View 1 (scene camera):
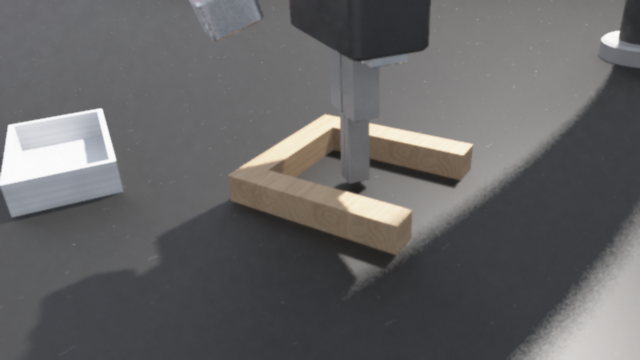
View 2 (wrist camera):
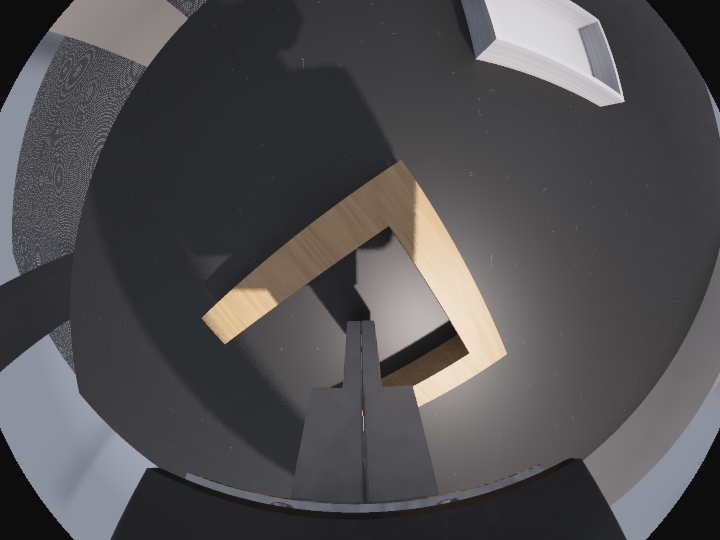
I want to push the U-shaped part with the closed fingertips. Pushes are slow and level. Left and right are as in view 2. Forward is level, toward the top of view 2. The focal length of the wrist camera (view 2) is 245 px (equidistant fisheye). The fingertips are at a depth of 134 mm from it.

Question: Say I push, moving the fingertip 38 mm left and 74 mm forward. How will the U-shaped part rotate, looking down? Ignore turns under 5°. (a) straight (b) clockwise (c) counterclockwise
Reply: b
